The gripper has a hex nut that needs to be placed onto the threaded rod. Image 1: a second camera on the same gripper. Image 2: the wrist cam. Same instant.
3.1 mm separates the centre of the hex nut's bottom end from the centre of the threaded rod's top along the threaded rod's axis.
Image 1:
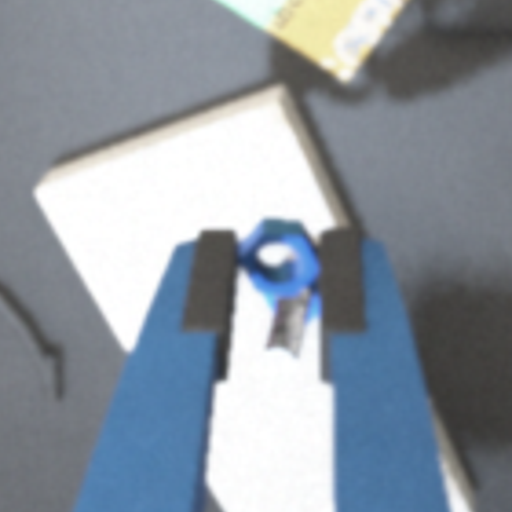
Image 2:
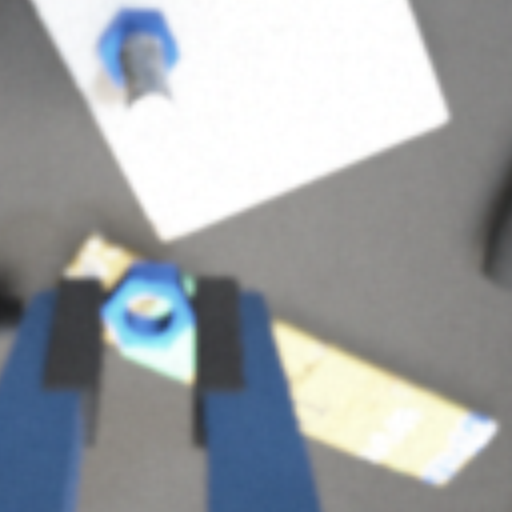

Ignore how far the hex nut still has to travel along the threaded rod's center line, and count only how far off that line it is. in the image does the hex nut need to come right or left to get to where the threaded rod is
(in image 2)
right

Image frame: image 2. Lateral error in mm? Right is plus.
-3.9 mm

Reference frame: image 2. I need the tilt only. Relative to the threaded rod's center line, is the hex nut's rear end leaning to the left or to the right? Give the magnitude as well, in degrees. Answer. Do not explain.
left, 6°

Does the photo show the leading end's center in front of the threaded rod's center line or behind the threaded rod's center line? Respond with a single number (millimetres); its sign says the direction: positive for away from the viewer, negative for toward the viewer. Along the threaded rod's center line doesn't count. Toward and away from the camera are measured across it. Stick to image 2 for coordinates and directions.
22.7
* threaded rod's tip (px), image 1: (278, 365)
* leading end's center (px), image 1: (279, 245)
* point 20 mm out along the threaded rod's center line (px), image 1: (256, 452)
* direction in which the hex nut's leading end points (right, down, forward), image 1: [0.02, -0.50, 0.87]
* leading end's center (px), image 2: (150, 294)
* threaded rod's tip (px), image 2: (153, 118)
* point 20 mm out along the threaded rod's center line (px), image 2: (170, 206)
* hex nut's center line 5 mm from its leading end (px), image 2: (148, 316)
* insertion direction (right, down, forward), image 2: [-0.10, -0.53, 0.84]
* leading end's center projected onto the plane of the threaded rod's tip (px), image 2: (148, 280)
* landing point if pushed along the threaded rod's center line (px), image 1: (282, 234)

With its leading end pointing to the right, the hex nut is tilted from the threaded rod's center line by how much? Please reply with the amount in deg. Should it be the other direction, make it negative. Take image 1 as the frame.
-7
